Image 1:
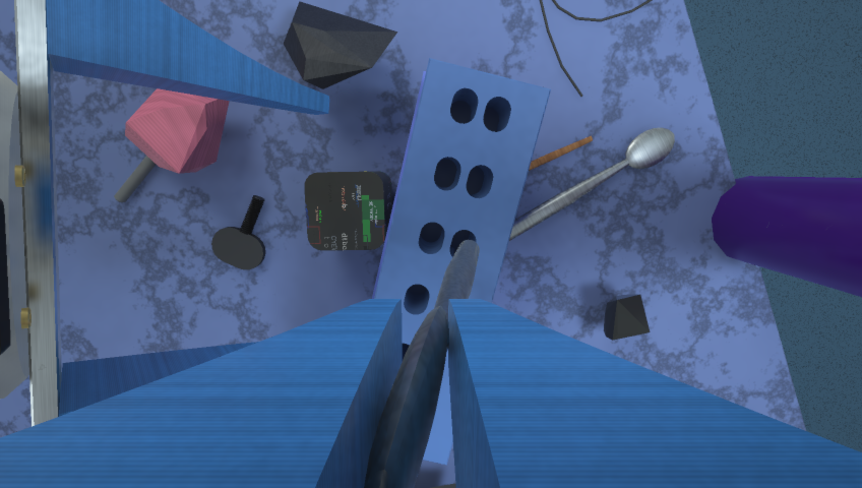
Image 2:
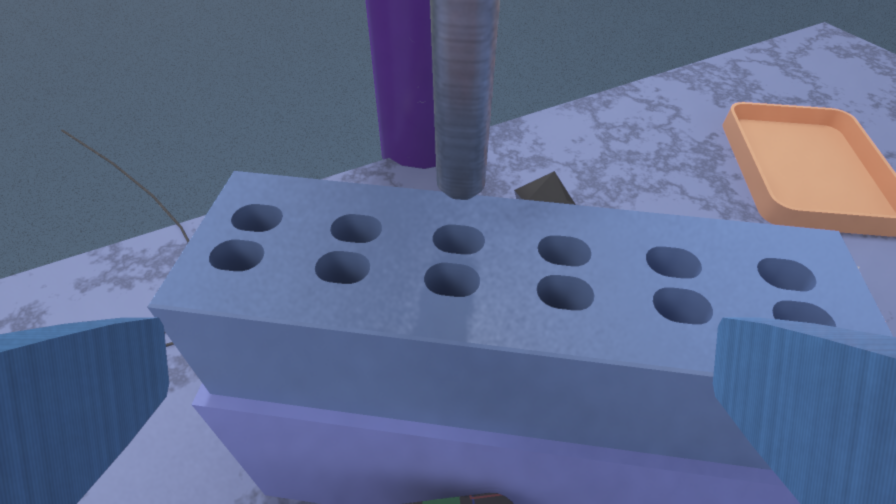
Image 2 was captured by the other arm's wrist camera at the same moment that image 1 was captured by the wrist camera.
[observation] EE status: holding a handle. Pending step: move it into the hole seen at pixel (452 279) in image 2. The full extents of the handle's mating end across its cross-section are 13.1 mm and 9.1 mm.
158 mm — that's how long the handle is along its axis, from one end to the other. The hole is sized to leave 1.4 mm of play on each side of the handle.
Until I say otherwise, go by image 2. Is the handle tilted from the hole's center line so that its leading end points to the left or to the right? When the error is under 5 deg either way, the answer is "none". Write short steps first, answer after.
Leading end at (460, 191)
50 mm back along its center line: (464, 25)
If it were straight, that would be at (468, 7)
The difference has a component of 3.6 px to the left
At about 5.02 px/mm, that's 3.6 / 5.02 = 0.7 mm
Its back end leans asin(0.7 / 50) = 1° that way, so its leading end points to the right
So: none
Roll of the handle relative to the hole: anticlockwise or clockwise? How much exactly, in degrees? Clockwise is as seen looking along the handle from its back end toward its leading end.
1 deg anticlockwise
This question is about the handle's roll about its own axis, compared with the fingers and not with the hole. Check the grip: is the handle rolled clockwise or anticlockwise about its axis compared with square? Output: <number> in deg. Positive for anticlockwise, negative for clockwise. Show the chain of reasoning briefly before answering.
Across its leading end, its midline runs from (446, 190) to (474, 193)
Square in the fingers, that would run from (446, 193) to (474, 190)
So it's rolled about 13° clockwise
So: -13
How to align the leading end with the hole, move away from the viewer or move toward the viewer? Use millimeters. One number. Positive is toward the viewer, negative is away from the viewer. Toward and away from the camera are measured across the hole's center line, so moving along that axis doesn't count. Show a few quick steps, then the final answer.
Leading end at (460, 191), hole at (452, 279)
Gap along the axis ≈ 18.0 mm
Pushed straight in, it lands at (458, 236)
Its miss has a component of 42.8 px away from the viewer
Scale that way ≈ 2.59 px/mm
Offset = 42.8 / 2.59 = 16.5 mm
So: 16.5
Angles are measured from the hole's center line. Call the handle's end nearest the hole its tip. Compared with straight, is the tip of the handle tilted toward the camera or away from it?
The tip is tilted 8° away from the camera.
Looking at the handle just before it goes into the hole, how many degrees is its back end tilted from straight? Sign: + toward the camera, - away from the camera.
+8°
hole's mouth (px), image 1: (431, 238)
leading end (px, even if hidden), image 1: (468, 253)
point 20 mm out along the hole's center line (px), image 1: (431, 245)
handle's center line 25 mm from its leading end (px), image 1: (464, 263)
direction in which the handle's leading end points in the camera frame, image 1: [0.14, -0.13, 0.98]
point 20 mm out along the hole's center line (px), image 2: (453, 229)
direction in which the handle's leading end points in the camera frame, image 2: [0.01, 0.55, 0.83]
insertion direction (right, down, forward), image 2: [-0.01, 0.66, 0.75]
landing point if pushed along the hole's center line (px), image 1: (465, 246)
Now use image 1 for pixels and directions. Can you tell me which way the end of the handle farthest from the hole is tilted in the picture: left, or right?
Left
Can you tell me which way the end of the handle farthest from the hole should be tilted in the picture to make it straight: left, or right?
Right
